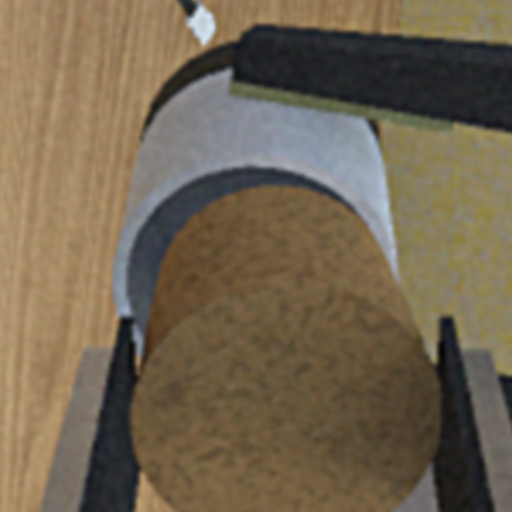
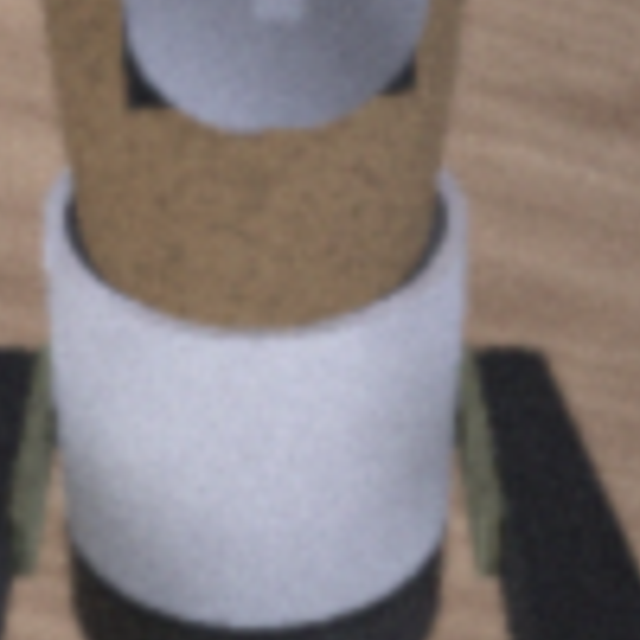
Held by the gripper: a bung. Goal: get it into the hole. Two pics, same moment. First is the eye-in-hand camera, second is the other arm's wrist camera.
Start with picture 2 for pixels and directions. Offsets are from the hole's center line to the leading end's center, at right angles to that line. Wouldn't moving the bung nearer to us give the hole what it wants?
No
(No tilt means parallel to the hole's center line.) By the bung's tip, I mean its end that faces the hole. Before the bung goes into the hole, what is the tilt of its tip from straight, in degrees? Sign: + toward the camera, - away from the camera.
-3°
